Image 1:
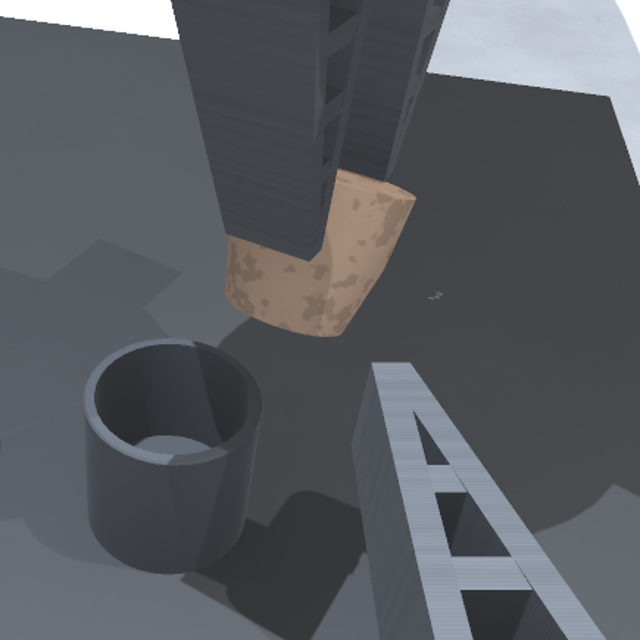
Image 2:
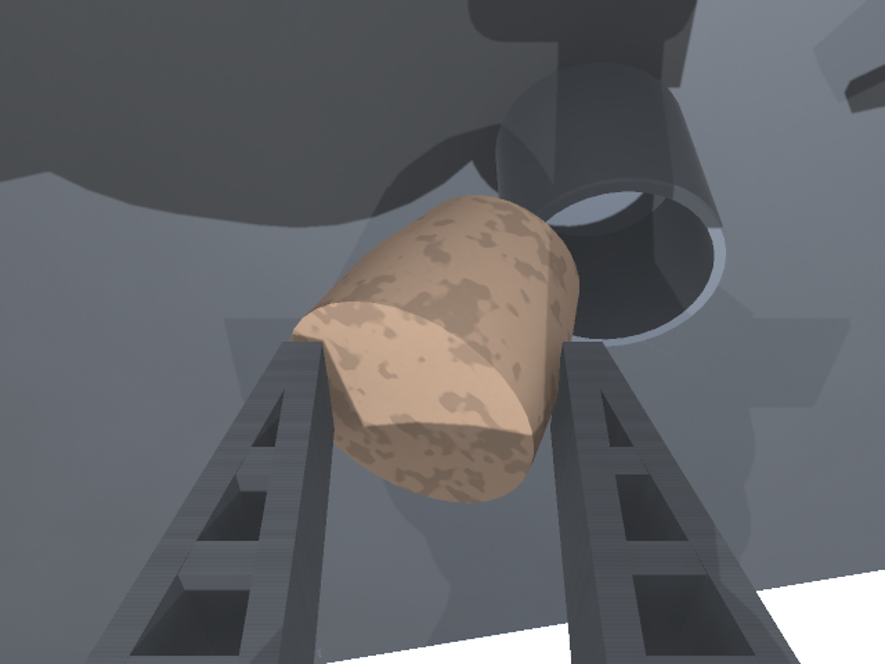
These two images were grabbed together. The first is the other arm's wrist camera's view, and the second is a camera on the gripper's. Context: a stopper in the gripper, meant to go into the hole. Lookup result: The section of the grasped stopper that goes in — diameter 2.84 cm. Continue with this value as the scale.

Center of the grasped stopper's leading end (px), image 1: (283, 310)
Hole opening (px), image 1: (172, 395)
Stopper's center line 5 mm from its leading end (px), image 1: (292, 285)
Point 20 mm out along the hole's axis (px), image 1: (177, 310)
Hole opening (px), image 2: (615, 271)
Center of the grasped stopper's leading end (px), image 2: (495, 269)
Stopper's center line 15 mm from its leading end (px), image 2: (447, 344)
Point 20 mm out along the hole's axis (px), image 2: (636, 370)
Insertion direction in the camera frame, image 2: [0.00, -0.70, 0.71]
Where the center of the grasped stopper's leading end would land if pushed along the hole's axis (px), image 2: (491, 209)
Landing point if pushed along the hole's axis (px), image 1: (275, 363)
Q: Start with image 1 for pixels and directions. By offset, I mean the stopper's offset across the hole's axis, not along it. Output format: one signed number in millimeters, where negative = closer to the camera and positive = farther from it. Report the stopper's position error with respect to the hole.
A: 12
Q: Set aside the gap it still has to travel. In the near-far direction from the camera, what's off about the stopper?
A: It's too far from the camera.
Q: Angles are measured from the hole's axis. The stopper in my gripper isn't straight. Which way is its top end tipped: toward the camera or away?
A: Away from the camera.
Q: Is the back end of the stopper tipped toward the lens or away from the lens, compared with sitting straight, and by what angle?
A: Away from the lens, 22°
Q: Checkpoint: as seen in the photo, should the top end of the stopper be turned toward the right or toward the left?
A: left
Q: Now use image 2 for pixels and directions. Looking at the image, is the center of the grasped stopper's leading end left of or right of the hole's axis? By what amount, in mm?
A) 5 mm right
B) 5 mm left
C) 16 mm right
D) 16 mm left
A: D
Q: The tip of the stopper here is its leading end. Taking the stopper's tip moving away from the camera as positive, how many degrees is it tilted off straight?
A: 6°
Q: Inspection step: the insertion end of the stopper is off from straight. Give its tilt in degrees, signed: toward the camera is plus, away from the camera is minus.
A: -6°
